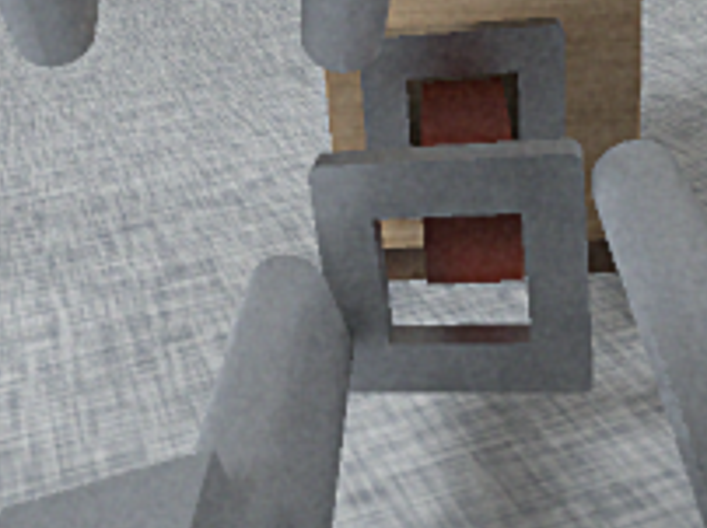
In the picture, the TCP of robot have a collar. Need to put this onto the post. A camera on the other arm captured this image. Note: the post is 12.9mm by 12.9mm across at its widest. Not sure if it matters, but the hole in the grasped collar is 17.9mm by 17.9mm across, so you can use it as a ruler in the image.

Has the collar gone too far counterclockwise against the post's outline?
Yes
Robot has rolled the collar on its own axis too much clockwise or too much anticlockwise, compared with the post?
anticlockwise
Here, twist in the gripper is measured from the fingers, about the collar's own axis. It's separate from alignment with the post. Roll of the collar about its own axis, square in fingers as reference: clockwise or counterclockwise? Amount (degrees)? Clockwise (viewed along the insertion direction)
14.5 degrees clockwise
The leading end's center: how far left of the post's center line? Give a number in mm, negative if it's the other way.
2.4
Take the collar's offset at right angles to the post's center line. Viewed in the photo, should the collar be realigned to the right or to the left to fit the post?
Right
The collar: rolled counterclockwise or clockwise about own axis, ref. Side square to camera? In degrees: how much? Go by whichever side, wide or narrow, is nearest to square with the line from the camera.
13.1 degrees counterclockwise
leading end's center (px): [455, 263]
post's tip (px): [473, 240]
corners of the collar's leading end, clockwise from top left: [313, 151], [581, 136], [593, 371], [345, 372]
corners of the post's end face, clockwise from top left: [421, 199], [521, 194], [524, 281], [426, 285]
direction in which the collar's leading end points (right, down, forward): [0.21, -0.39, 0.90]
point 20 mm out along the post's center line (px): [479, 321]
